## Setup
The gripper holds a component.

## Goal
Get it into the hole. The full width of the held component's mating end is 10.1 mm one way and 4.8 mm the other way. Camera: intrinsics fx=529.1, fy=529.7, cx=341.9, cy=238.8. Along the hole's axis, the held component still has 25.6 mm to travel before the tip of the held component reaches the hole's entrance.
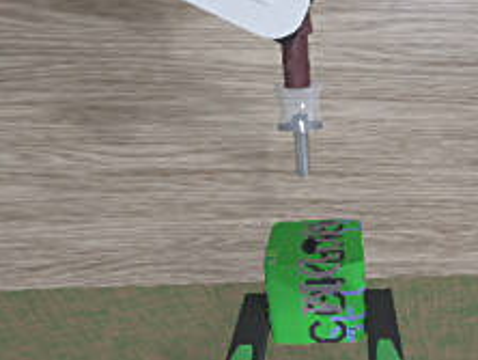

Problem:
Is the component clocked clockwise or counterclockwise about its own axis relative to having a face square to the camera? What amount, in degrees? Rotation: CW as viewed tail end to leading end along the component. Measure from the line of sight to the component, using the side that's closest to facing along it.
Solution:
Can't tell exactly from this view: probably between 18° clockwise and 13° counterclockwise. I'd look again from closer, or from another side.

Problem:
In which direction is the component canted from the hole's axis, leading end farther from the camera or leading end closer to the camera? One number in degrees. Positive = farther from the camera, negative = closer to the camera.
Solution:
0

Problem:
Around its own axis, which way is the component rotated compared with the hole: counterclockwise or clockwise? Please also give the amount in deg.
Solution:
Hard to tell from this view: probably between 12° clockwise and 19° counterclockwise. I'd look again from closer, or from another side.
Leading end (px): (303, 172)
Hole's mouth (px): (309, 245)
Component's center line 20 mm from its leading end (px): (299, 108)
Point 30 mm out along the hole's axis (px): (303, 159)
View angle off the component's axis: 71°
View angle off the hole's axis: 63°
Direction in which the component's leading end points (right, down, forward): [0.04, 0.90, 0.44]
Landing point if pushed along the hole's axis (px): (309, 245)
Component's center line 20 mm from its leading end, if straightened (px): (299, 108)
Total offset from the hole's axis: 0 mm
